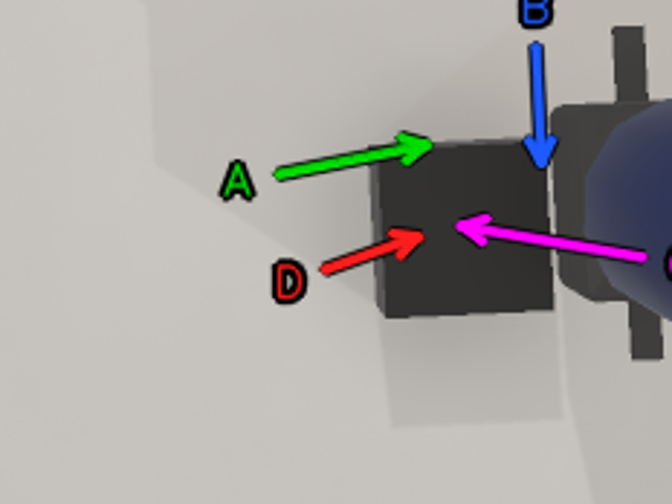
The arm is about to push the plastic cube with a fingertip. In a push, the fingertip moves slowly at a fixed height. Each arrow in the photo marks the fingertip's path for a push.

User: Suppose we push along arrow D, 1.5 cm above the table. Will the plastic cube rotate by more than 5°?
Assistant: No
